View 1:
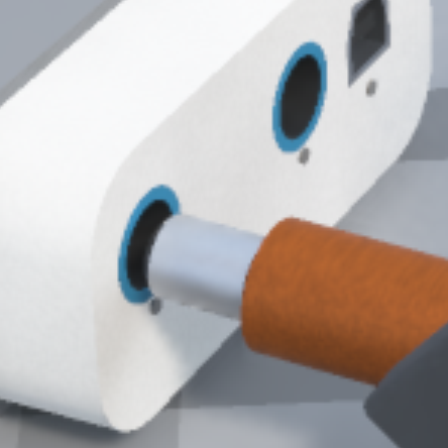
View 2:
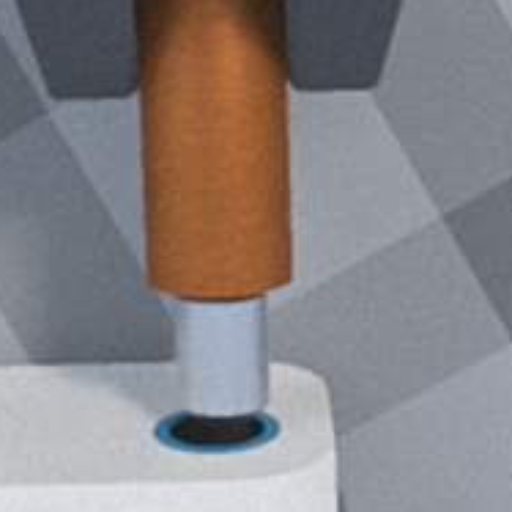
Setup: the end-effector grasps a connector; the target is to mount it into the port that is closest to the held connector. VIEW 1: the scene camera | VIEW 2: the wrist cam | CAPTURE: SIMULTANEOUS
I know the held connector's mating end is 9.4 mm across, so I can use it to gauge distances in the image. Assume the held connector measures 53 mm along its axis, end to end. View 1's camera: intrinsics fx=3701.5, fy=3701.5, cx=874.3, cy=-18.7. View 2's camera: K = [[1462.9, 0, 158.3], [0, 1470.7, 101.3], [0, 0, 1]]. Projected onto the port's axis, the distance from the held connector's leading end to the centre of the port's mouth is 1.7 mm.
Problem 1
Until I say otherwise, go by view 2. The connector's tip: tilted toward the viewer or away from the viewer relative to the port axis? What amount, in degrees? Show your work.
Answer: Tip at [224, 413]
30 mm back along its center line: [214, 120]
If it were straight, that would be at [211, 121]
The difference has a component of 1.2 px away from the viewer
At about 1.64 px/mm, that's 1.2 / 1.64 = 0.7 mm
Its tail end leans asin(0.7 / 30) = 1° that way, so its tip points toward the viewer
=> 1° toward
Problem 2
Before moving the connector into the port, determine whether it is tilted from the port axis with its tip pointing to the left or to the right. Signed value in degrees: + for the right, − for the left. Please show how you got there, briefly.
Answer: Tip at [224, 413]
30 mm back along its center line: [214, 120]
If it were straight, that would be at [211, 121]
The difference has a component of 2.6 px to the right
At about 10.11 px/mm, that's 2.6 / 10.11 = 0.3 mm
Its tail end leans asin(0.3 / 30) = 1° that way, so its tip points to the left
=> -1
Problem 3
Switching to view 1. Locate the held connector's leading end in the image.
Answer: [159, 252]
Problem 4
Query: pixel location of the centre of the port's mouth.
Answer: [149, 244]
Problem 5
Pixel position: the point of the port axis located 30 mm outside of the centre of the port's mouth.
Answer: [401, 307]
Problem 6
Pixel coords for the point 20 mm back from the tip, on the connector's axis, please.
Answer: [325, 298]
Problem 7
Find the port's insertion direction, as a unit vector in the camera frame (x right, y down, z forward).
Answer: [-0.94, -0.20, 0.29]
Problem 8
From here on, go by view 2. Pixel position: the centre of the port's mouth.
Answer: [216, 429]
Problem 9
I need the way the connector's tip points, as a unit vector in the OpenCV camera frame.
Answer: [0.04, 0.99, 0.12]
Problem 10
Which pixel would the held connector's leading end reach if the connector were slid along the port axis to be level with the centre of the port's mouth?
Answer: [225, 429]
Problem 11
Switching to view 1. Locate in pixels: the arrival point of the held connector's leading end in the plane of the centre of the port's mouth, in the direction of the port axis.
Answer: [145, 249]
